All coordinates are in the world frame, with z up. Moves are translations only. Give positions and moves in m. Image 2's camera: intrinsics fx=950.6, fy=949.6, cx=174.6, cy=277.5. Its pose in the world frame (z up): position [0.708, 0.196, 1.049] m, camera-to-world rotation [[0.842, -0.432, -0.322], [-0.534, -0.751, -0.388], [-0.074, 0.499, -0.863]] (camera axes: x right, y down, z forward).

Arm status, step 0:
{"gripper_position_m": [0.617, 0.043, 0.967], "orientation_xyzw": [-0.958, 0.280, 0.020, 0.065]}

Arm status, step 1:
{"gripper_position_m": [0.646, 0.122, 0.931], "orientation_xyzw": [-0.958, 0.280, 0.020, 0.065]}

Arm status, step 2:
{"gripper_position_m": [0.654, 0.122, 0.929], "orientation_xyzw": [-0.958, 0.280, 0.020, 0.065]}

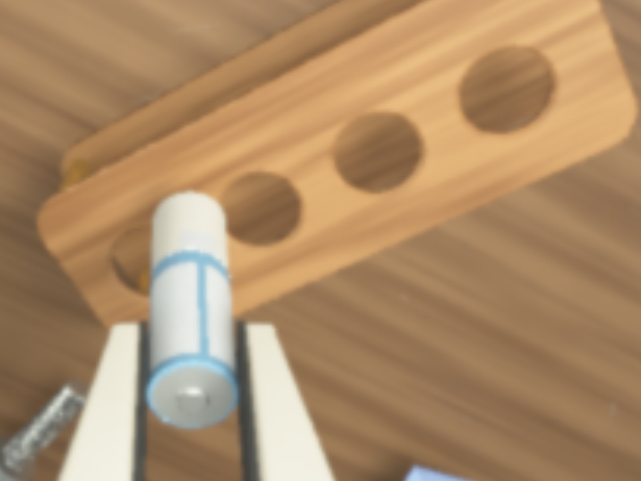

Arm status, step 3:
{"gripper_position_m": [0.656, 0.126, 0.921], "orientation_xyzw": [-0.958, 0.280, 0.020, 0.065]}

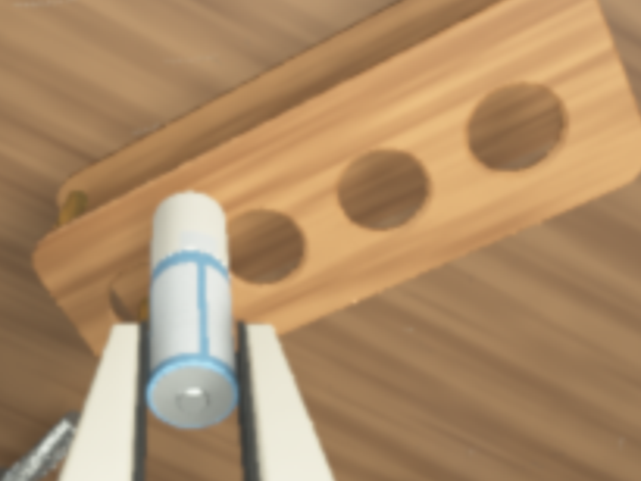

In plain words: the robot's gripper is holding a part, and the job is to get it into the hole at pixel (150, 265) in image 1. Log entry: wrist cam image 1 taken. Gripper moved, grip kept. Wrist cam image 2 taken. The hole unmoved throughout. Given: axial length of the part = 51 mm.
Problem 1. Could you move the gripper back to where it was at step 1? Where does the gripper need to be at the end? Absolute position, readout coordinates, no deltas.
[0.646, 0.122, 0.931]

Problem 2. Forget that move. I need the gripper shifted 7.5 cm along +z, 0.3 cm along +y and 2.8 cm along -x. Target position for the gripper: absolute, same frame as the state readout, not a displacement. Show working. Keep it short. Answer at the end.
Now at [0.656, 0.126, 0.921]
Move by [-0.028, 0.003, 0.075]
x: 0.656 - 0.028 = 0.628
y: 0.126 + 0.003 = 0.129
z: 0.921 + 0.075 = 0.996
Answer: [0.628, 0.129, 0.996]
